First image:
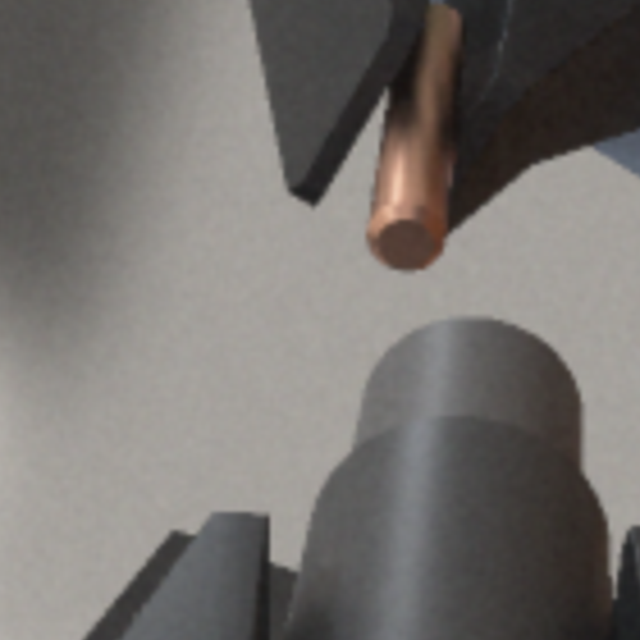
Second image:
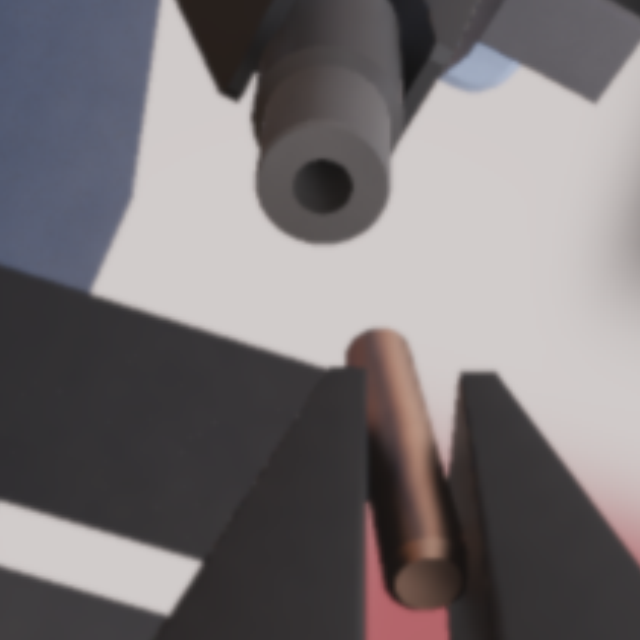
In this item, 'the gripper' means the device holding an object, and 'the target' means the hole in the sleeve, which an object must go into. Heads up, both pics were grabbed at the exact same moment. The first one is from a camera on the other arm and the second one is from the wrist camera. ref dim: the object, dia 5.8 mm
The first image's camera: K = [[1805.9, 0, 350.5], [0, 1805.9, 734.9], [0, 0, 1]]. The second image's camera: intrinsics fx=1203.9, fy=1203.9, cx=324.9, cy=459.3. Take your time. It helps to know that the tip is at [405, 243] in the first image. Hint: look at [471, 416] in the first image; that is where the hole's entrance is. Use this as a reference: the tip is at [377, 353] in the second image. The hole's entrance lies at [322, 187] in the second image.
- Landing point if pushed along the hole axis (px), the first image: [374, 407]
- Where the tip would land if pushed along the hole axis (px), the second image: [375, 212]
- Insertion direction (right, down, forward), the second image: [0.03, -0.64, 0.77]
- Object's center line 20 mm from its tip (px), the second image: [406, 481]
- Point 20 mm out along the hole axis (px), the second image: [316, 295]
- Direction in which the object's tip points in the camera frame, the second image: [-0.07, -0.53, 0.85]
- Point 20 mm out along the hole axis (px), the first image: [485, 278]
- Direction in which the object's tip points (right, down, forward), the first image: [-0.09, 0.75, -0.66]
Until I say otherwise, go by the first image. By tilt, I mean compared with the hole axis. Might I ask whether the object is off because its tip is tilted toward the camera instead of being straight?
No
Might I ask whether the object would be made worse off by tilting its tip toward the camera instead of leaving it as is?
No
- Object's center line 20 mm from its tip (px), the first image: [422, 102]
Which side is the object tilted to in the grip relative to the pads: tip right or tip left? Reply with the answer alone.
Right
